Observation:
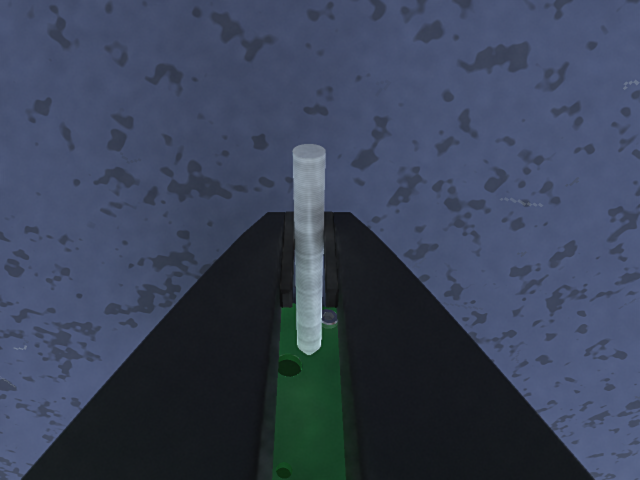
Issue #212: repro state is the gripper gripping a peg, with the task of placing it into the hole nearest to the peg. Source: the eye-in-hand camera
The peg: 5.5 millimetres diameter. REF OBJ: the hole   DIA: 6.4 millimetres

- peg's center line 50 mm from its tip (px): [309, 158]
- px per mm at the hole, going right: 4.2
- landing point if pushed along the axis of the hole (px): [306, 365]
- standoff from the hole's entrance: 5 mm
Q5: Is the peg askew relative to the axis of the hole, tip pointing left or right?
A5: right
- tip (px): [309, 352]
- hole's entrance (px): [288, 364]
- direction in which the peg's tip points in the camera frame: [-0.01, 0.80, 0.60]
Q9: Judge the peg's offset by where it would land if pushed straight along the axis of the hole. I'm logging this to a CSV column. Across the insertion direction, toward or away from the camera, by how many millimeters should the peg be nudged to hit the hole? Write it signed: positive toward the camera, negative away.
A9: 1
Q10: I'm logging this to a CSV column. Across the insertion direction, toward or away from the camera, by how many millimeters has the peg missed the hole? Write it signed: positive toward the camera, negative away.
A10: -1
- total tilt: 8°
